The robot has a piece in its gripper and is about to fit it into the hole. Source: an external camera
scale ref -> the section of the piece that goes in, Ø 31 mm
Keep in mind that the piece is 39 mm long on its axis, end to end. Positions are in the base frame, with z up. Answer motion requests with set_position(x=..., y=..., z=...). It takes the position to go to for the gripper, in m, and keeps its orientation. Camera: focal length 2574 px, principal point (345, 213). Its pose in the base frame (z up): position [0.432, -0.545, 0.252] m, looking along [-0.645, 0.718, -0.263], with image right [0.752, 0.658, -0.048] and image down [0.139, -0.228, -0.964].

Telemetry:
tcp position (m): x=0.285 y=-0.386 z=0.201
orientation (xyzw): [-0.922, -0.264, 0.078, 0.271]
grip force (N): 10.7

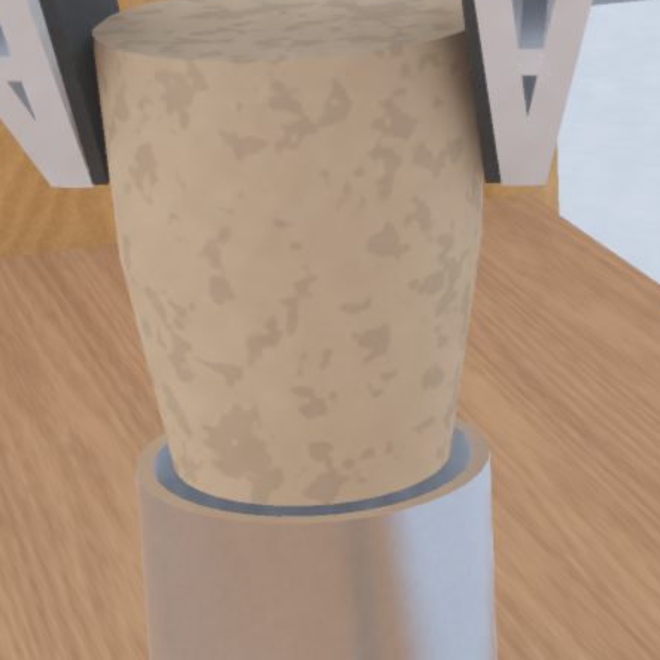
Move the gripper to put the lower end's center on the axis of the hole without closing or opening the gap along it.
set_position(x=0.265, y=-0.364, z=0.201)
